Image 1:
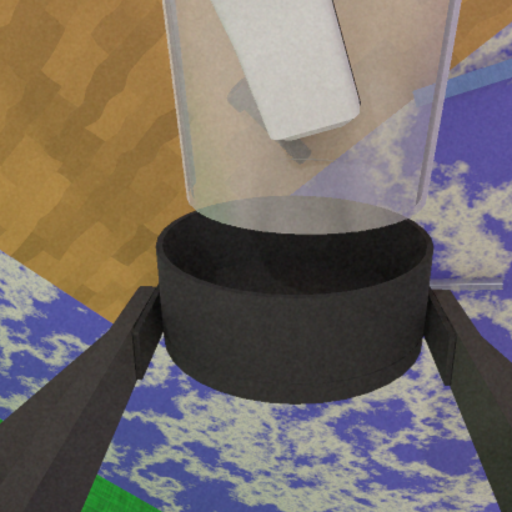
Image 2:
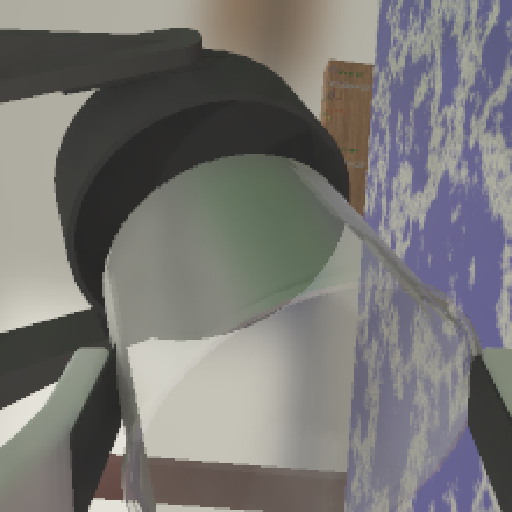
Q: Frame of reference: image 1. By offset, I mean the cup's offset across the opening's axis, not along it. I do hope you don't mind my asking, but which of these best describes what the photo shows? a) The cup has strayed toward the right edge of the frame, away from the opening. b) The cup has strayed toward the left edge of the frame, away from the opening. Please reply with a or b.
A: a

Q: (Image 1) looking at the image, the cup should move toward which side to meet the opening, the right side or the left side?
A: the left side

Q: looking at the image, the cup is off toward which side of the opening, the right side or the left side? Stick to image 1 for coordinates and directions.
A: the right side
